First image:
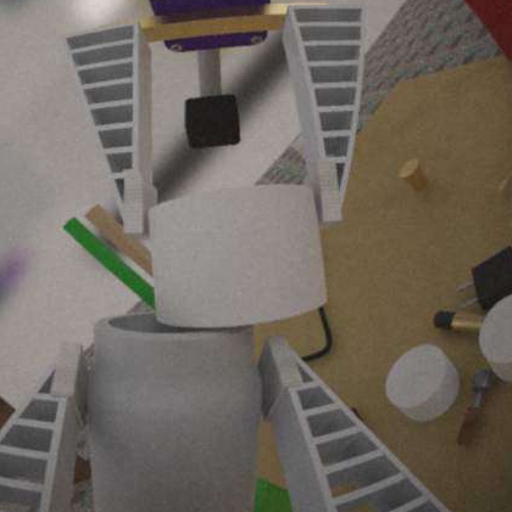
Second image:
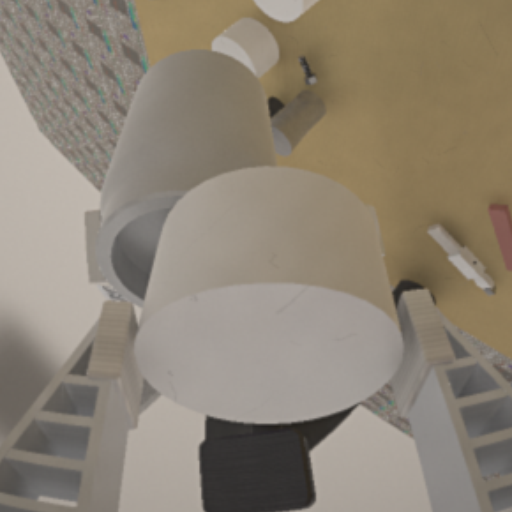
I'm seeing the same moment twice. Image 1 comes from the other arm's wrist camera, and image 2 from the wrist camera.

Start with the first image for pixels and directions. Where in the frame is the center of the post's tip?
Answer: (173, 321)
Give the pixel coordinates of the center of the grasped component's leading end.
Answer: (241, 310)
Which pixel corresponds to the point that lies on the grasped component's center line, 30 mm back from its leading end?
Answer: (231, 210)
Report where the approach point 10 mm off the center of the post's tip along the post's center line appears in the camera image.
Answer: (173, 286)
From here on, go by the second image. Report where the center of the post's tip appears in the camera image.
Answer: (186, 265)
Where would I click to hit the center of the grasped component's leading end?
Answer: (269, 252)
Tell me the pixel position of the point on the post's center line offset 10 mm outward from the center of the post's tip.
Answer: (184, 296)
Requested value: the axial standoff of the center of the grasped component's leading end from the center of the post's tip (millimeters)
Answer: 1.8 mm
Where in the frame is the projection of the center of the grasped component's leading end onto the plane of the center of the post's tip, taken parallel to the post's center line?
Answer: (268, 247)
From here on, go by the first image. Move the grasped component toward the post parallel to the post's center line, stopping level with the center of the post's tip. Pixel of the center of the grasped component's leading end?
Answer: (241, 316)
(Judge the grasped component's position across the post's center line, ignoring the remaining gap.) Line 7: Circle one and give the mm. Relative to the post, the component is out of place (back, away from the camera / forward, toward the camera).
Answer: Back, away from the camera, 4.5 mm
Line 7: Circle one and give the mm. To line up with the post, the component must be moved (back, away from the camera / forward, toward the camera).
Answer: Forward, toward the camera, 4.5 mm
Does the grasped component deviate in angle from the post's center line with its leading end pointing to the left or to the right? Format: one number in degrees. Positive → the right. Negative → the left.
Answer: +4
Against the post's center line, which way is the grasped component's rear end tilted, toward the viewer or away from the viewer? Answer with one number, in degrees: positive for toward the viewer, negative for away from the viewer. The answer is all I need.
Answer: 0
